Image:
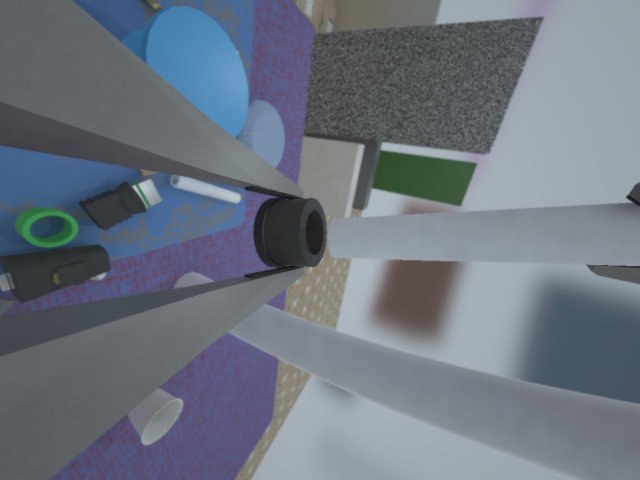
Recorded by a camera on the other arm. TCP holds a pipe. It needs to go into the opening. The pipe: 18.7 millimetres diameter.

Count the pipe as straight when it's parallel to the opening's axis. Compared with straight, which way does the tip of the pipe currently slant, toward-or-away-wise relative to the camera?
Away from the camera
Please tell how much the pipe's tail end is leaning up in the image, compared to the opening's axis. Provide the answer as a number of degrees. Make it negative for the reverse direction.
1
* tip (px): (335, 238)
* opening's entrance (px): (315, 232)
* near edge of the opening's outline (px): (305, 232)
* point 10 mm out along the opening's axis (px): (334, 232)
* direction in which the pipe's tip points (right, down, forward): [-0.90, 0.02, 0.43]
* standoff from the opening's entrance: 11 mm
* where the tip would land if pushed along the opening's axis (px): (314, 238)
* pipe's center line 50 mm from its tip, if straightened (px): (458, 239)
